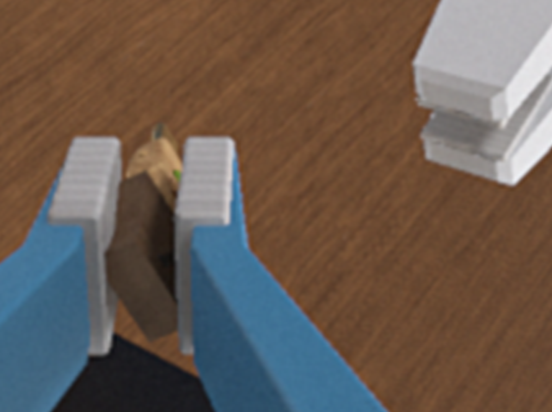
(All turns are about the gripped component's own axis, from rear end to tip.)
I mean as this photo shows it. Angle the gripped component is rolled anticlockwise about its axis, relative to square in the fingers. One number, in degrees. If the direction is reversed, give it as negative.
+27
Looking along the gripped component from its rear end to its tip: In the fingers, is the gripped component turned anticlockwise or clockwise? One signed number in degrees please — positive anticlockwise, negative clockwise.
+27
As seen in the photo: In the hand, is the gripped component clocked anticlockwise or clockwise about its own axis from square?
anticlockwise
